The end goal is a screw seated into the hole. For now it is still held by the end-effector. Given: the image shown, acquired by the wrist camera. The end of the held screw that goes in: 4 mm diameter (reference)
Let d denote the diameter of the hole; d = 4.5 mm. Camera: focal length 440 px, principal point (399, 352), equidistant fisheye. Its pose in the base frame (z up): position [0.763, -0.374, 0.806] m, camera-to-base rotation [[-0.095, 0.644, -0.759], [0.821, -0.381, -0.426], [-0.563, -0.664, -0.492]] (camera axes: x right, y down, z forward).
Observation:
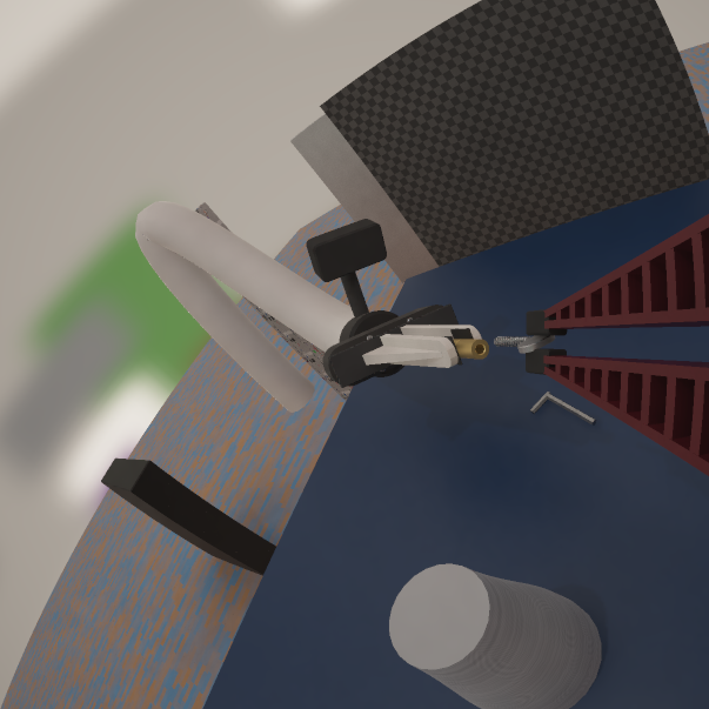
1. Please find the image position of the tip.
(497, 341)
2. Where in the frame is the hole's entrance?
(480, 349)
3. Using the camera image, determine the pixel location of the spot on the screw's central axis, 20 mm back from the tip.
(523, 341)
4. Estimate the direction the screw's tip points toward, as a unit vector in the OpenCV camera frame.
[-0.28, -0.03, 0.96]
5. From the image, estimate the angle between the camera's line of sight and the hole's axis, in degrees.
28.2
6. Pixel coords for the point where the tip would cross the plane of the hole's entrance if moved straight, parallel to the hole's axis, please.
(474, 341)
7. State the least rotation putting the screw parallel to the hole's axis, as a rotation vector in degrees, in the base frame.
[-1, 1, 1]
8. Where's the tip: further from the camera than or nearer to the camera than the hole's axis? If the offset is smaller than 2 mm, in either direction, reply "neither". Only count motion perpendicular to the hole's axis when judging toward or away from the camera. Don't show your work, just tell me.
Nearer
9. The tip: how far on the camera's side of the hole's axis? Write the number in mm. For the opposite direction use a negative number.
3
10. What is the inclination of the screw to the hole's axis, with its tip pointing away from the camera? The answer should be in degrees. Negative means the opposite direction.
1.3
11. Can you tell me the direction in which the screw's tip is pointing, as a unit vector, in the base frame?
[-0.72, -0.63, -0.30]
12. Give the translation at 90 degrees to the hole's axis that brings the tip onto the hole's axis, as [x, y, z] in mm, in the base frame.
[1.1, 0.8, -4.7]
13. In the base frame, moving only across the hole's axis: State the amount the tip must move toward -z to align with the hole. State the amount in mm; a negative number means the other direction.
5
